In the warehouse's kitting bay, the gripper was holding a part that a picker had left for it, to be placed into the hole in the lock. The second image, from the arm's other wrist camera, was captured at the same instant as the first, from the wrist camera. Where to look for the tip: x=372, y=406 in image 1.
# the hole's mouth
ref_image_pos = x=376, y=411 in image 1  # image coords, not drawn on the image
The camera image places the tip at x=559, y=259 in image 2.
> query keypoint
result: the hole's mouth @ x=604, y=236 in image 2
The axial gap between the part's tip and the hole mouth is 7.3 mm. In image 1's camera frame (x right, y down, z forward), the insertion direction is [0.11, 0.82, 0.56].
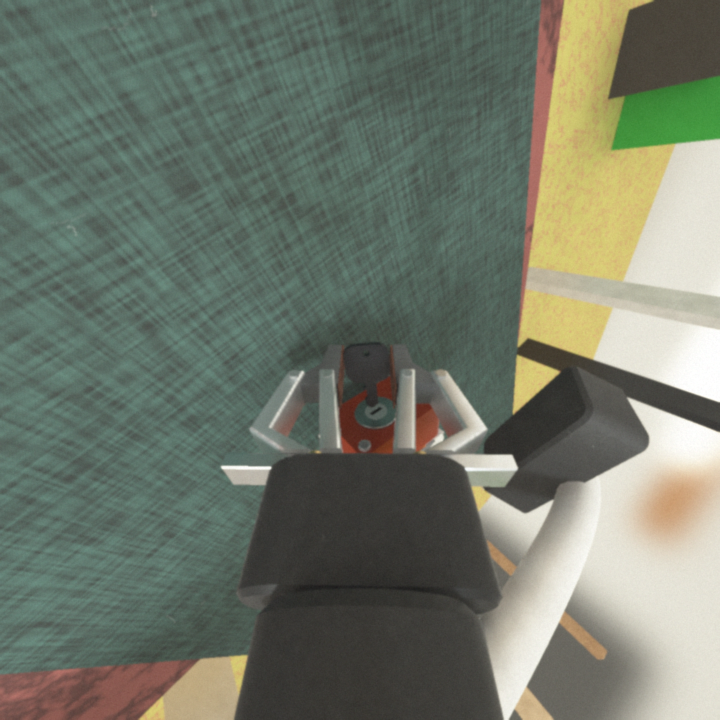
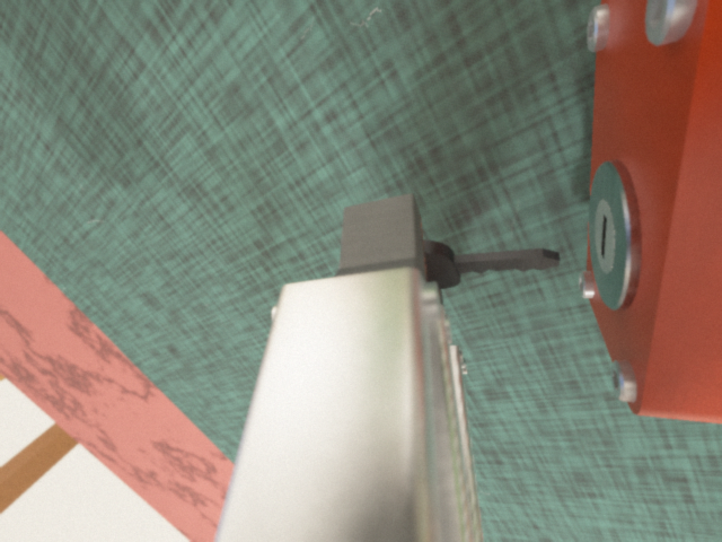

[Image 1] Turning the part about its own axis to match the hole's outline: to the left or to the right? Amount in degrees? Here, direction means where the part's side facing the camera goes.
Right, 39 degrees

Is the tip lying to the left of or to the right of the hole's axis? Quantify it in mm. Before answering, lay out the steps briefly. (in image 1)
Tip at x=372, y=406, hole at x=376, y=411
Gap along the axis ≈ 7.3 mm
Pushed straight in, it lands at x=373, y=414
Its miss has a component of 3.2 px to the left
Scale that way ≈ 1.64 px/mm
Offset = 3.2 / 1.64 = 2.0 mm
Answer: Left, 2.0 mm

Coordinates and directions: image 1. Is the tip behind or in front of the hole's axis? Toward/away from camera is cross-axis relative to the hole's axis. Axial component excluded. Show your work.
Image 1: tip at x=372, y=406, hole at x=376, y=411
Image 2: tip at x=559, y=259, hole at x=604, y=236
Let g be the gap along the axis, d the offset away from image 1's camera, and s the offset to the right in image 1
s ≈ -2.0 mm
In image 1 it looks 3.0 mm out along the axis: 0.71 g + 0.71 d + 0.01 s = 3.0
In image 2 it looks 7.2 mm out along the axis: 0.98 g + 0.1 d - 0.18 s = 7.2
Solving: g = 7.3 mm, d = -3.0 mm
Answer: In front
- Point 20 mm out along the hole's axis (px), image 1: x=373, y=386
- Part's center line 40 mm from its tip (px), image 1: x=365, y=349
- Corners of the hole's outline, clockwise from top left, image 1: x=369, y=413, x=379, y=406, x=382, y=408, x=372, y=415
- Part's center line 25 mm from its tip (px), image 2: x=431, y=267
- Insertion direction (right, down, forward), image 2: [0.90, -0.06, -0.42]
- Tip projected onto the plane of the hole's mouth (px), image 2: x=604, y=256
